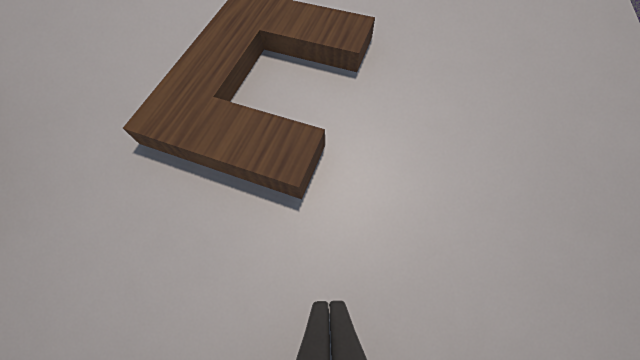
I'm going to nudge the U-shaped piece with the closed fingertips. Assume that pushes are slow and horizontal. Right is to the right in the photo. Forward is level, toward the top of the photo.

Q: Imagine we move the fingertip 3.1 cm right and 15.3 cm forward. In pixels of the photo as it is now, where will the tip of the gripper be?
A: (379, 20)

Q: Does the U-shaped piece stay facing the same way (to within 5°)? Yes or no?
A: Yes
